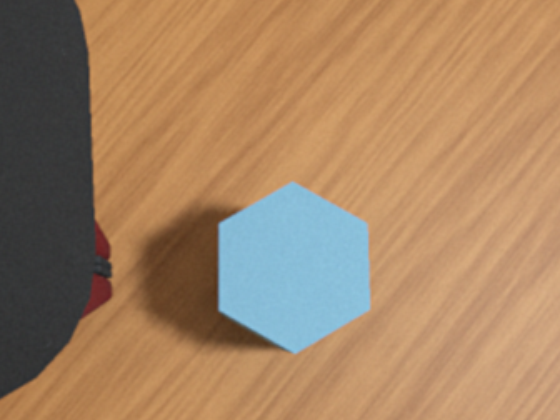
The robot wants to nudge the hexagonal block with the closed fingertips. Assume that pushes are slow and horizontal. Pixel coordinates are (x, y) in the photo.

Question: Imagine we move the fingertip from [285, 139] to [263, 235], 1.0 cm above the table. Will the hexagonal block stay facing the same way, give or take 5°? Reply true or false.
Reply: false
